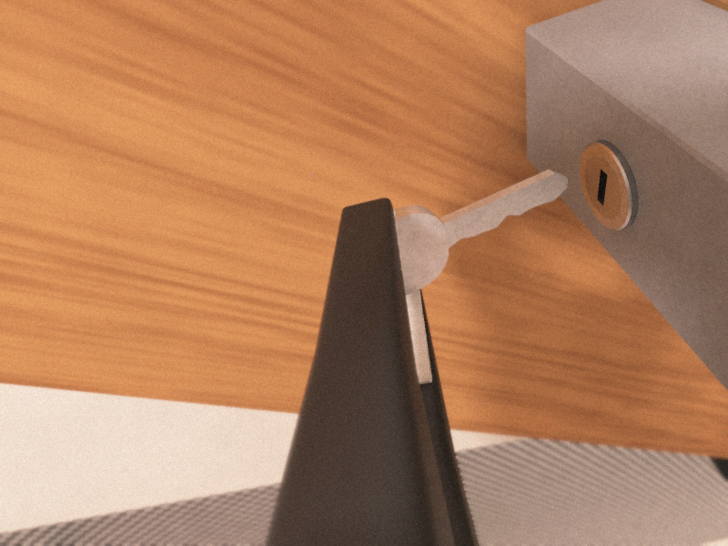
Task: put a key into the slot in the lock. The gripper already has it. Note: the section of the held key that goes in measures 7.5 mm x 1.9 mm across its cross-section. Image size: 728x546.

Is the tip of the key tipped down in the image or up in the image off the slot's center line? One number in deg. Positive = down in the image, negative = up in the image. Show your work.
Tip at (564, 180)
30 mm back along its center line: (430, 241)
If it were straight, that would be at (422, 228)
The difference has a component of 14.8 px down in the image
At about 5.02 px/mm, that's 14.8 / 5.02 = 2.9 mm
Its rear end leans asin(2.9 / 30) = 6° that way, so its tip points up in the image
So: -6
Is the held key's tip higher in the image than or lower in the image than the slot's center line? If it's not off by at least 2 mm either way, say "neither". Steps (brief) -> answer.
Tip at (564, 180), slot at (602, 187)
Gap along the axis ≈ 7.5 mm
Pushed straight in, it lands at (600, 168)
Its miss has a component of 18.4 px up in the image
Scale that way ≈ 4.95 px/mm
Offset = 18.4 / 4.95 = 3.7 mm
So: Higher
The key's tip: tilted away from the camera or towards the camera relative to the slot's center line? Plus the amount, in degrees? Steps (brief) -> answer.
If it were straight, the key would be seen about 68° from end-on
It's seen about 61° from end-on
Its rear end leans 68 - 61 = 7° towards the camera, so its tip points away from the camera
So: Away, 7°
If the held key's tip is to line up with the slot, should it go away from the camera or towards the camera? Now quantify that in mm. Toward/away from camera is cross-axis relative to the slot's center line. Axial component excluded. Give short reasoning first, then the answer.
Tip at (564, 180), slot at (602, 187)
Gap along the axis ≈ 7.5 mm
Pushed straight in, it lands at (600, 168)
Its miss has a component of 3.9 px towards the camera
Scale that way ≈ 2.42 px/mm
Offset = 3.9 / 2.42 = 1.6 mm
So: Away, 1.6 mm
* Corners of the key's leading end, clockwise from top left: (561, 174), (567, 178), (567, 187), (561, 183)
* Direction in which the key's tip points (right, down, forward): [0.91, -0.41, 0.08]
